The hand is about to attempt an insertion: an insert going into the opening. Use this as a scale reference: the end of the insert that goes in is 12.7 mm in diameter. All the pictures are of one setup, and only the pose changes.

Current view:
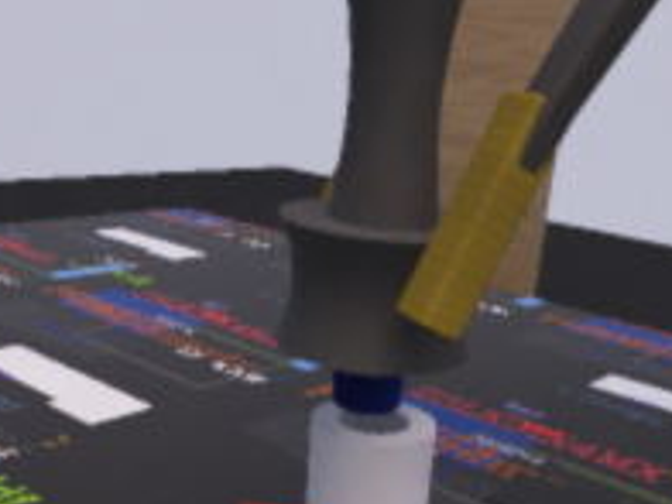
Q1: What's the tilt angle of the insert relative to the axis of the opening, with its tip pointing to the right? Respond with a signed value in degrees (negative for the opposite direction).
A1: -1
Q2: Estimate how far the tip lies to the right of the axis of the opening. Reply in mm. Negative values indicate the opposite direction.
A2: -1.6
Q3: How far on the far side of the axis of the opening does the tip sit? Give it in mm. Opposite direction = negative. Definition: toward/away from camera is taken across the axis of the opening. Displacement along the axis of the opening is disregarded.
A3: -0.5
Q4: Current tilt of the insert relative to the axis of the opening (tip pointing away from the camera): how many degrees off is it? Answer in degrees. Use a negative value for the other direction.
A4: +1
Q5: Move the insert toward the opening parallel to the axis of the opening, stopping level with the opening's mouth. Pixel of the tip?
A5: [364, 420]
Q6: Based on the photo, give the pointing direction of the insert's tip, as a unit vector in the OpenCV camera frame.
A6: [-0.10, 0.90, 0.43]
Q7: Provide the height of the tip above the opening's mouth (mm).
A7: 3.5 mm

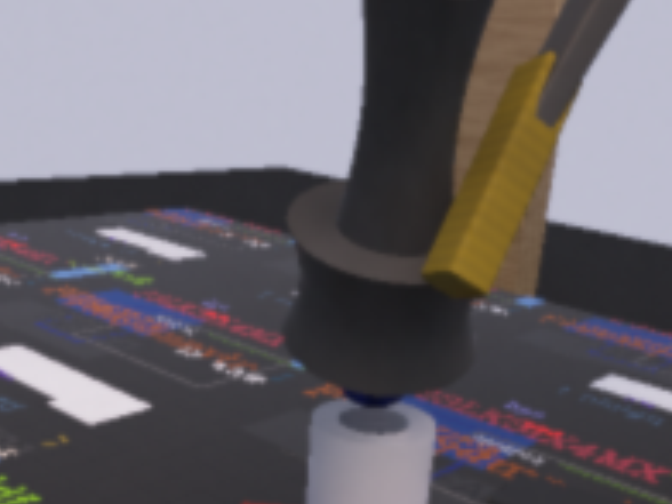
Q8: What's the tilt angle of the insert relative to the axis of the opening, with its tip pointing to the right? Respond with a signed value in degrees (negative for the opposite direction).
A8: -3
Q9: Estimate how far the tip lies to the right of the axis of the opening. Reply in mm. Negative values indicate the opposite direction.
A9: -0.8
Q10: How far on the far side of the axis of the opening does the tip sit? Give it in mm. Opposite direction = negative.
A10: +4.2
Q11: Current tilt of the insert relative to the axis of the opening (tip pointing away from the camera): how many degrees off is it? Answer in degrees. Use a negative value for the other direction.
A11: +17
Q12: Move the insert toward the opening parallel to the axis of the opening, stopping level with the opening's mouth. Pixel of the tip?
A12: [370, 411]
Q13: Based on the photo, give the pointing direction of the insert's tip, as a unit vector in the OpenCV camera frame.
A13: [-0.12, 0.73, 0.67]
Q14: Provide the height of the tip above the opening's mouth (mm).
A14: 4.7 mm

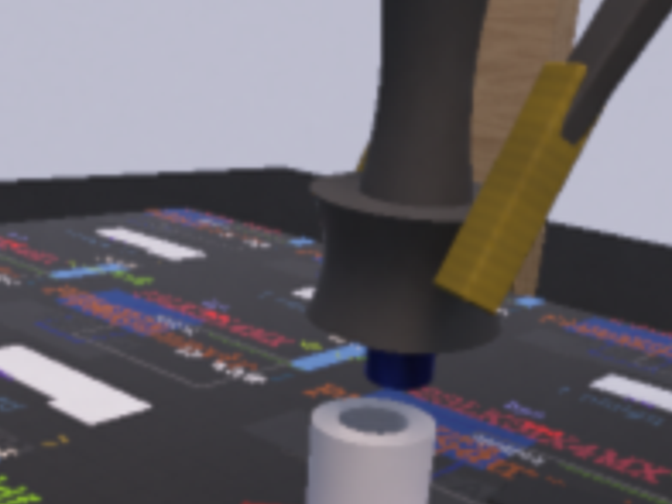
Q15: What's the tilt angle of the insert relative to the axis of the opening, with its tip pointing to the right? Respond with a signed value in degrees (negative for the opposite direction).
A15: 0
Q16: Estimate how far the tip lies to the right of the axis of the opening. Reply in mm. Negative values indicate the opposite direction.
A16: +3.7
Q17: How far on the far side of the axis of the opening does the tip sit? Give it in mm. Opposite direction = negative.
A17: +2.3
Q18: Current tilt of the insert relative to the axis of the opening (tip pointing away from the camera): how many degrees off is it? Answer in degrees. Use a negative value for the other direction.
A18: +4
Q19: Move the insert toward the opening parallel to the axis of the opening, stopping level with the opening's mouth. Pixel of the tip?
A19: [394, 417]
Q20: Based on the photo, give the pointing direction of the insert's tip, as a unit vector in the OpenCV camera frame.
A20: [-0.08, 0.87, 0.48]
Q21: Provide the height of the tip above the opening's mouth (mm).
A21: 7.9 mm

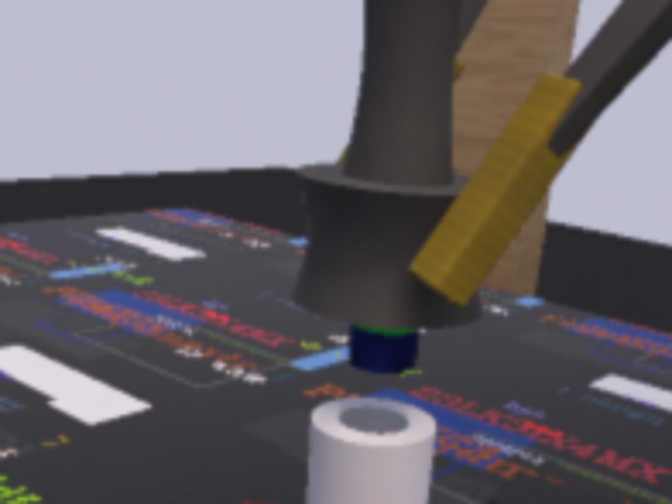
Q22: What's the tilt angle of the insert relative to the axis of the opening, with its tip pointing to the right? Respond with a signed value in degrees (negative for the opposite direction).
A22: 0
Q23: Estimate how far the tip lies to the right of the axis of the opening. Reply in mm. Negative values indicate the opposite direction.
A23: +0.5
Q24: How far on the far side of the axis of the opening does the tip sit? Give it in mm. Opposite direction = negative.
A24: +4.7
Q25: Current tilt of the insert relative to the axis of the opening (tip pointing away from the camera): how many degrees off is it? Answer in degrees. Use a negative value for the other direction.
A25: 0
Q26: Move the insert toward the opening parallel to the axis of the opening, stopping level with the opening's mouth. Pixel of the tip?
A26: [377, 411]
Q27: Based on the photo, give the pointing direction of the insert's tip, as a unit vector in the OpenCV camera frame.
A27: [-0.09, 0.91, 0.42]
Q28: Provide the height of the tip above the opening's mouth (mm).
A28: 9.4 mm

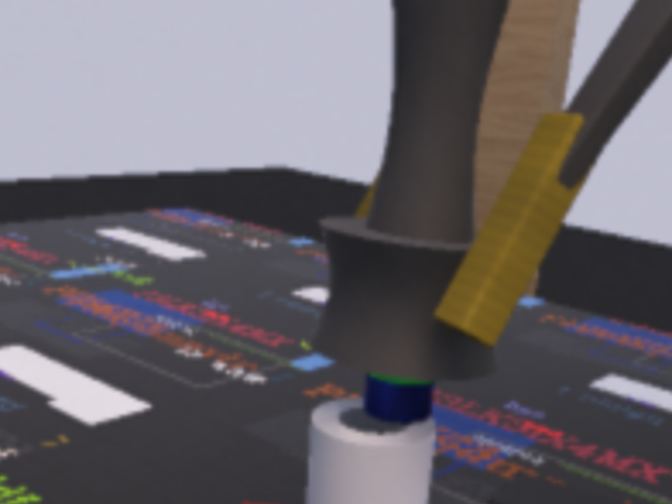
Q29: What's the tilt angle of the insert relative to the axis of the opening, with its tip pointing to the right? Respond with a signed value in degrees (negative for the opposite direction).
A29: -2
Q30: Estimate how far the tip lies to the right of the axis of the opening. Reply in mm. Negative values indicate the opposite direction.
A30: +4.0
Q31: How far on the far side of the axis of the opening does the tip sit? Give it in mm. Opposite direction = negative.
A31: +2.4
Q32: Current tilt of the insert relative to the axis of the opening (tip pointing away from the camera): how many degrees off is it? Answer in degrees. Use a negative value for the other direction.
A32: -4
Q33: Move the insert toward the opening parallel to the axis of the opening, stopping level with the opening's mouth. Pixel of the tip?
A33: [396, 417]
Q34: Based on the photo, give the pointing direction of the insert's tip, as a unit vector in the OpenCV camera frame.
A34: [-0.12, 0.93, 0.36]
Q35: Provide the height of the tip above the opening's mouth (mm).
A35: 0.8 mm

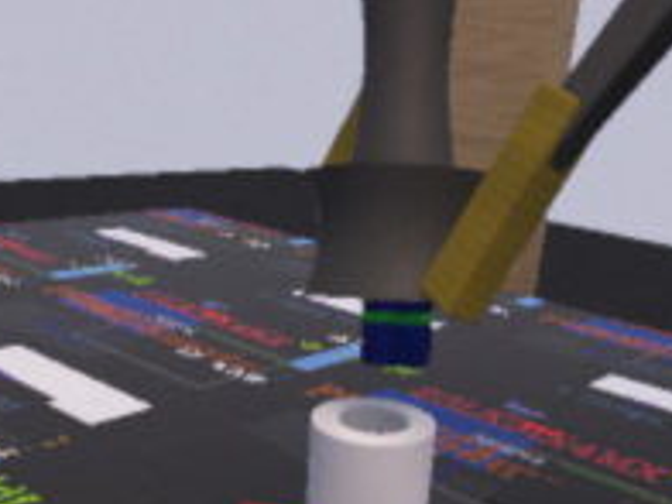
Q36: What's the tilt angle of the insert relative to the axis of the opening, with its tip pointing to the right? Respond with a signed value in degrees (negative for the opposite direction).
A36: +3
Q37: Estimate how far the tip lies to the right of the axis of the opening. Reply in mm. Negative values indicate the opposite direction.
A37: +2.9
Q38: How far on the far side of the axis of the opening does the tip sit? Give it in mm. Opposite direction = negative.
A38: +3.6
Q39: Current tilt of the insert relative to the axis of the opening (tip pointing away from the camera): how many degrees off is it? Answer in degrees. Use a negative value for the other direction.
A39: -13
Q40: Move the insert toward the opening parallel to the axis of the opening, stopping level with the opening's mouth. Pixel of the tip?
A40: [390, 414]
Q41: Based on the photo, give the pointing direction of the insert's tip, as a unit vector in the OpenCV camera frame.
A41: [-0.03, 0.98, 0.20]
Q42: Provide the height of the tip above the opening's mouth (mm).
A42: 9.9 mm
